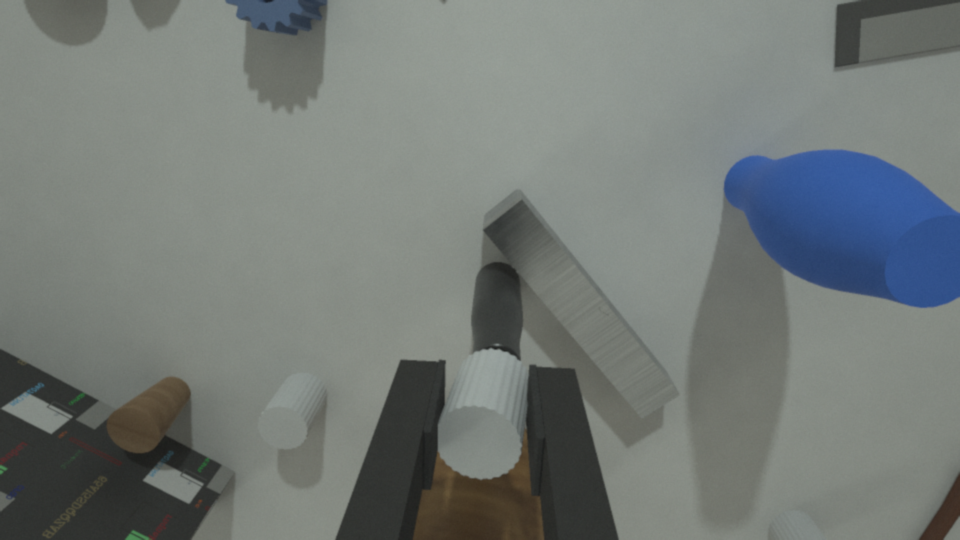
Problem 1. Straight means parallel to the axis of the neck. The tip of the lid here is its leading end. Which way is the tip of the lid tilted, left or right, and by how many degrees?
Right, 7 degrees
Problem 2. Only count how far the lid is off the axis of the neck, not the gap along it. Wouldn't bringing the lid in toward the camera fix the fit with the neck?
No
